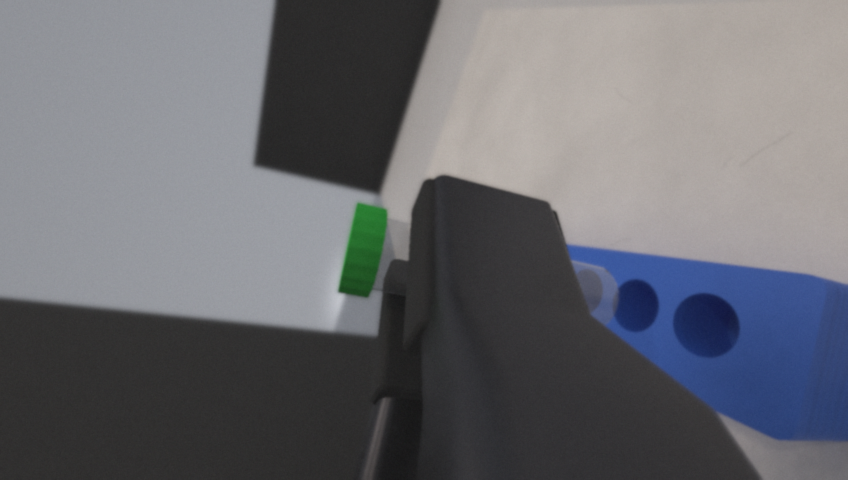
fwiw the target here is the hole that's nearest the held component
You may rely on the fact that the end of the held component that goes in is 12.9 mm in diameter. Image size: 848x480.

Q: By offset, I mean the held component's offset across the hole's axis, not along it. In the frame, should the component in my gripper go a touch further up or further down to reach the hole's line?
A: down
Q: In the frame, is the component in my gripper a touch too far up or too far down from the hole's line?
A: up
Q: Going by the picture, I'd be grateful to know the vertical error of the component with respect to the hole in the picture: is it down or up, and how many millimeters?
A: Up, 1.7 mm
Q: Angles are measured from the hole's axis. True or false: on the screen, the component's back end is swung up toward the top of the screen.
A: True
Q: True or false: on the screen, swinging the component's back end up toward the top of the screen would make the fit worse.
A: True
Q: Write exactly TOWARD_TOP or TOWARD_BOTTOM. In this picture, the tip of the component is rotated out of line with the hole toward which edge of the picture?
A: TOWARD_BOTTOM
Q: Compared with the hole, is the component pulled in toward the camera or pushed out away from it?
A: Pulled in
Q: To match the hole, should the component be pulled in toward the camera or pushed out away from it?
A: Pushed out
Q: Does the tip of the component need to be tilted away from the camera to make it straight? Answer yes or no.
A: yes
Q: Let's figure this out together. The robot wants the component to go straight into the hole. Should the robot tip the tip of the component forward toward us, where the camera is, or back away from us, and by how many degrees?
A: Back away from us, 7 degrees.
